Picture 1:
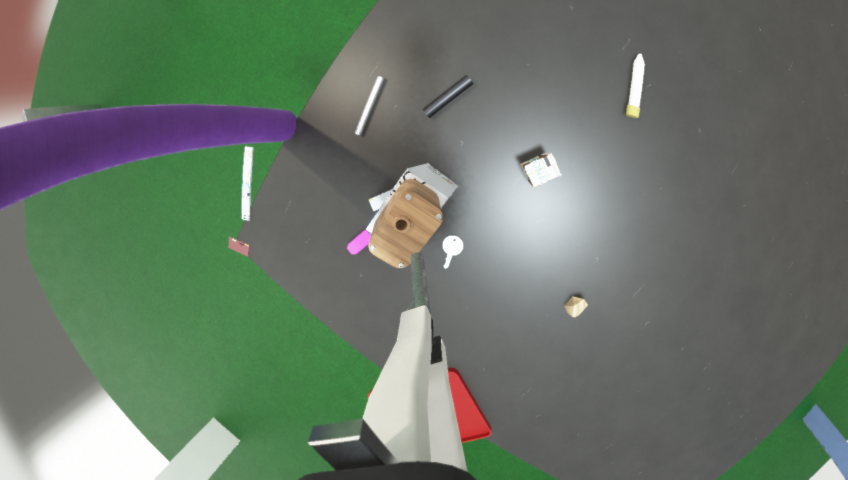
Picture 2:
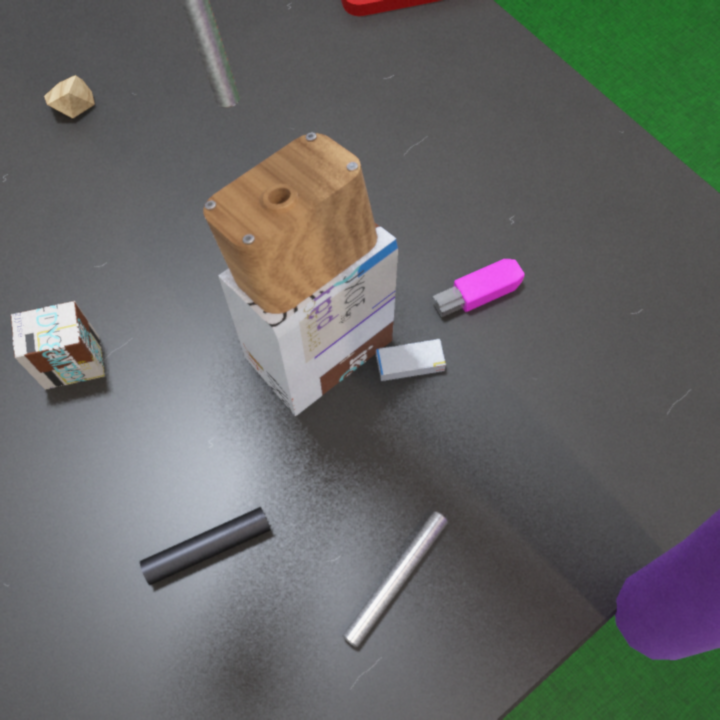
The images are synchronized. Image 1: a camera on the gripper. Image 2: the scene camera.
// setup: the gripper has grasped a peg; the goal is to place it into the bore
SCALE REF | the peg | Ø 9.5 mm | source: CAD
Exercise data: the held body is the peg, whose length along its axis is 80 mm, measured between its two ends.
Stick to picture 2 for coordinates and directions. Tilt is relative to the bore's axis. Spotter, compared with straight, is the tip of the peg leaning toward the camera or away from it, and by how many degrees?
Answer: Toward the camera, 9°
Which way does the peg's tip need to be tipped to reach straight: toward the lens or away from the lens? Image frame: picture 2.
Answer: Away from the lens, by 9°.
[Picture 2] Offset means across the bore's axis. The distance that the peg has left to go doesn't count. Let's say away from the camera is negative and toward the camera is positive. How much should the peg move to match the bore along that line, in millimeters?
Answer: +13.2 mm
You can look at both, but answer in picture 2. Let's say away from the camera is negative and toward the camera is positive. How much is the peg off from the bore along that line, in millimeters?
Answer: -13.2 mm
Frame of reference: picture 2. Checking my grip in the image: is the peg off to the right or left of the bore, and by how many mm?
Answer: Left, 6.0 mm
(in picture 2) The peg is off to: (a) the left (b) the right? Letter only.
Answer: a
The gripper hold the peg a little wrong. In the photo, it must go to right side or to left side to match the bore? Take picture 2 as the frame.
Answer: Right side
